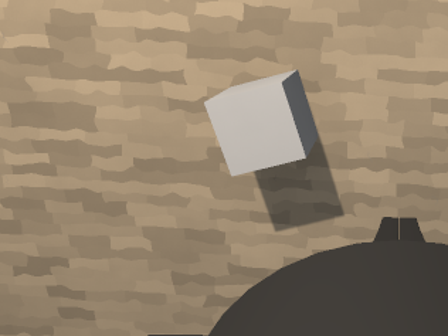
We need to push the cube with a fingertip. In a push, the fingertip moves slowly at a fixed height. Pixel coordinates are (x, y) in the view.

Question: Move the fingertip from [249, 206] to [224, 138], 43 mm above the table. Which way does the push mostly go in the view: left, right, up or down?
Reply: up

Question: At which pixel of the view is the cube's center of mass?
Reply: [266, 120]

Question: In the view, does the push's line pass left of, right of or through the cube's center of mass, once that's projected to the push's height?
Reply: Left of it

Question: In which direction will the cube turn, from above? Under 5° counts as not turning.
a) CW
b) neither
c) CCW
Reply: a
